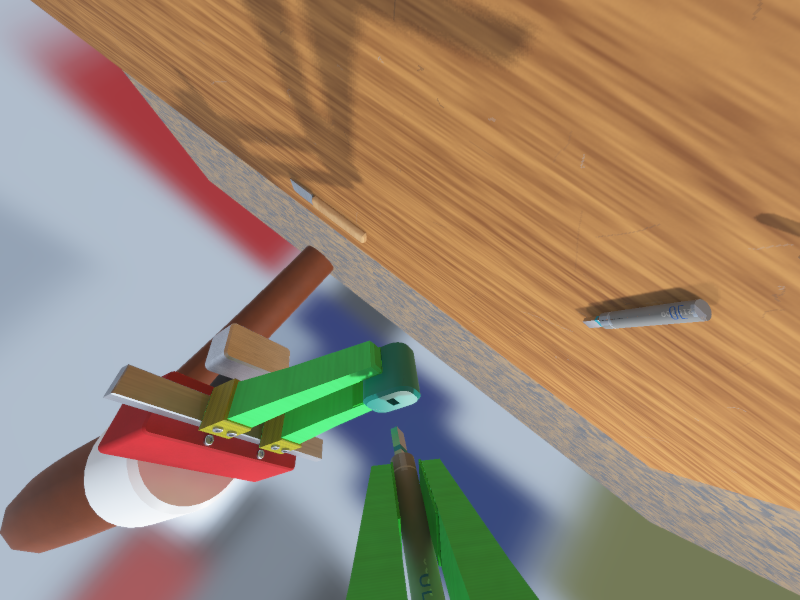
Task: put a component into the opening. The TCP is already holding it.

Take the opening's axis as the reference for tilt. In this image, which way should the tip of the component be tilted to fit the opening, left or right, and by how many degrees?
Right, 5 degrees
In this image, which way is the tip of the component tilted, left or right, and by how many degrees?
Left, 5 degrees
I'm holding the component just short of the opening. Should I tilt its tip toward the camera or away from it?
Toward the camera.
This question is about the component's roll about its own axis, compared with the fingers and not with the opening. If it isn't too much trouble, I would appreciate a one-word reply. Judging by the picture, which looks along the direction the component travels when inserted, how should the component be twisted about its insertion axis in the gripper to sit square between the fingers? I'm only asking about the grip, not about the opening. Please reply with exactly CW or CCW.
CW
